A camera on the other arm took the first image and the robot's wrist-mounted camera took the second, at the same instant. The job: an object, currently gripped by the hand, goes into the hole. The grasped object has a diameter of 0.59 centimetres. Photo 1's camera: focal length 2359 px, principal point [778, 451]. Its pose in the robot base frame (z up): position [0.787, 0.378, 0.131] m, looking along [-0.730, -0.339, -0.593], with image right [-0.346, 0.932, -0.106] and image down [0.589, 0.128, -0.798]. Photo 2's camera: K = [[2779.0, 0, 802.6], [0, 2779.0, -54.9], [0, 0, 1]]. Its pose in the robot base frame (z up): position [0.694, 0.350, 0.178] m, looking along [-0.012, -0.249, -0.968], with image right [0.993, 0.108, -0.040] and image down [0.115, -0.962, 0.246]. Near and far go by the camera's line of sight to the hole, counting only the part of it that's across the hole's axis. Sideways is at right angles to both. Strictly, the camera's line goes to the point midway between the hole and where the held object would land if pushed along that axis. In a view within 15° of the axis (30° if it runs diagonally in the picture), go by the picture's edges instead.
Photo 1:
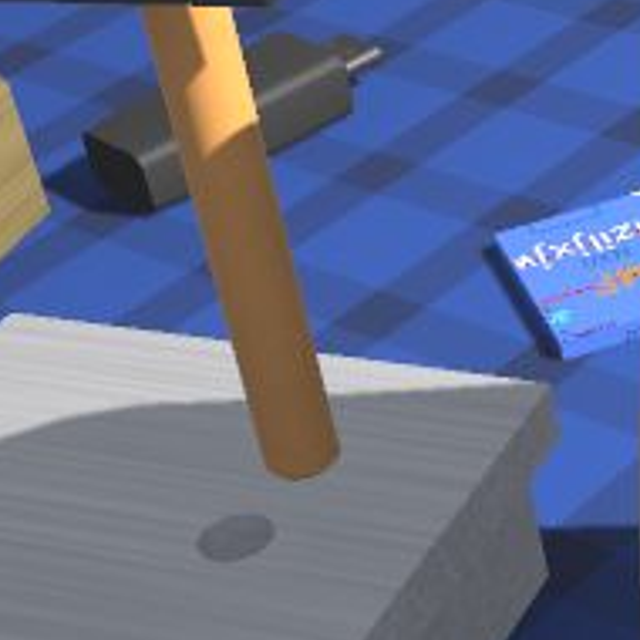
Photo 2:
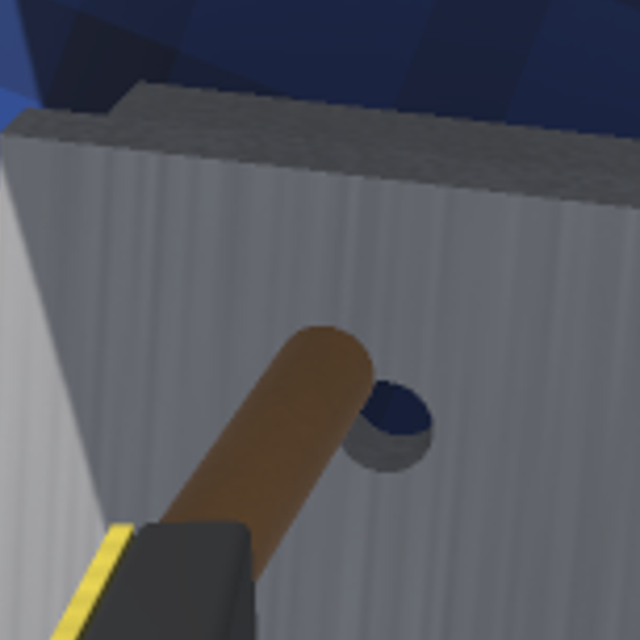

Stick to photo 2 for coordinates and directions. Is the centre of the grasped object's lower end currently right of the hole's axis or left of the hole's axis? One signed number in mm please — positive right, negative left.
-5
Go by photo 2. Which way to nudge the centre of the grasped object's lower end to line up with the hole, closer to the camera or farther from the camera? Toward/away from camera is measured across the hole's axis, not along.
farther
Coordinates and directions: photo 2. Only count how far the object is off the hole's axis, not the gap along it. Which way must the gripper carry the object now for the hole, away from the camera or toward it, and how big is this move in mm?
Away from the camera, 5 mm.
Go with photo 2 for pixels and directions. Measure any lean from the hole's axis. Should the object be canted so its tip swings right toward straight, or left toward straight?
Left
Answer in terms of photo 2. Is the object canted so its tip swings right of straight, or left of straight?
Right
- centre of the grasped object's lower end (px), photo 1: [304, 463]
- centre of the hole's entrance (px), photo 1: [236, 537]
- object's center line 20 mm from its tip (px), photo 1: [244, 234]
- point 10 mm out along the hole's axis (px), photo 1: [204, 436]
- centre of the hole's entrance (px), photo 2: [384, 427]
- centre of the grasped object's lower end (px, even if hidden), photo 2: [328, 367]
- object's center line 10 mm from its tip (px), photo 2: [280, 440]
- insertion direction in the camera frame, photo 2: [0.04, -0.25, 0.97]
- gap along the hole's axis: 7 mm
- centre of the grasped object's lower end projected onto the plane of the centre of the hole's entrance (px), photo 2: [350, 325]
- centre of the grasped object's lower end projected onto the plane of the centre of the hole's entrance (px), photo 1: [322, 528]
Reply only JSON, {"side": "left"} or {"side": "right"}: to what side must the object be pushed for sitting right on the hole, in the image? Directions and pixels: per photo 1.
{"side": "left"}
